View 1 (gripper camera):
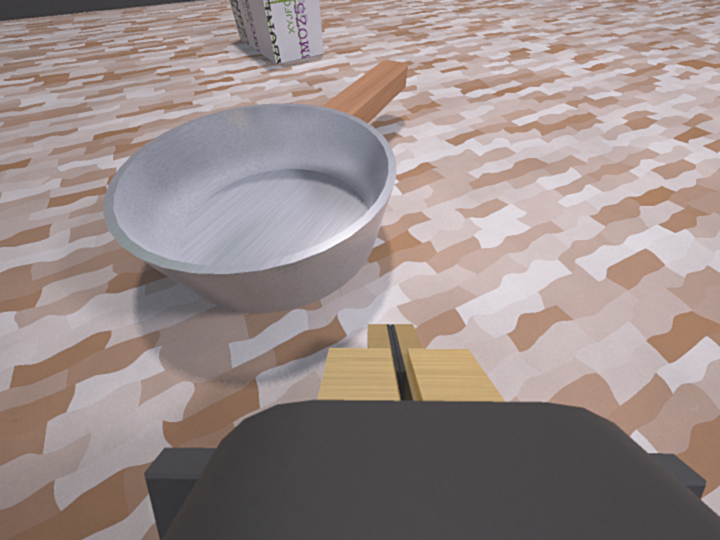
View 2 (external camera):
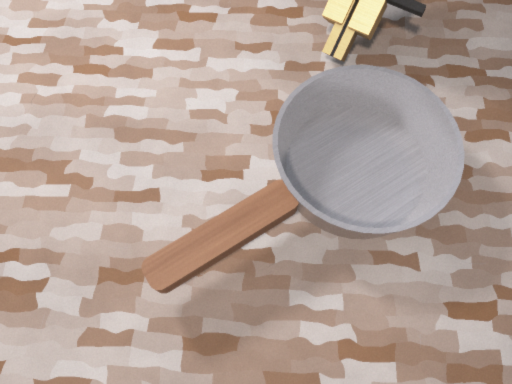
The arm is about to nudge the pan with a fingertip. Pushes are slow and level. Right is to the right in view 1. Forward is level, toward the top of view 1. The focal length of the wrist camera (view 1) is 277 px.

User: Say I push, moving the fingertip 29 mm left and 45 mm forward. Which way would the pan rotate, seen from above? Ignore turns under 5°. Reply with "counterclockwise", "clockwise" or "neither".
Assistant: neither

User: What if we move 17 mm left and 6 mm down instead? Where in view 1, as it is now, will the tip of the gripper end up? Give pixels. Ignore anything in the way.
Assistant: (344, 352)

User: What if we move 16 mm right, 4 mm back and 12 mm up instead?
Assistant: (442, 343)
